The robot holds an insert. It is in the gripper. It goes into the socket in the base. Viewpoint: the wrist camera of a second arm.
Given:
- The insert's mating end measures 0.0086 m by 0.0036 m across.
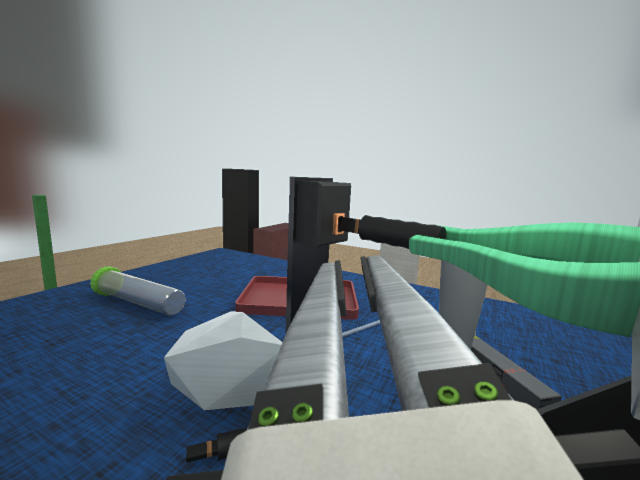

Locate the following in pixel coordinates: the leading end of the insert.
[342, 223]
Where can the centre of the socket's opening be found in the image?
[340, 224]
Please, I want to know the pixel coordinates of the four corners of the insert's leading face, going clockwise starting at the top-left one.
[341, 217], [344, 217], [343, 229], [340, 229]
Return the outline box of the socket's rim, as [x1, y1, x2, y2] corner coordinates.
[337, 216, 343, 232]
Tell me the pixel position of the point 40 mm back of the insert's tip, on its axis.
[400, 233]
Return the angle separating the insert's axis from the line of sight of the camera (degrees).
53°
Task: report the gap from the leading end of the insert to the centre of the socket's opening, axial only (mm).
1.6 mm
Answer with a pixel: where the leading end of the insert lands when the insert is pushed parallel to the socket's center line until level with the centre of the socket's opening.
[340, 223]
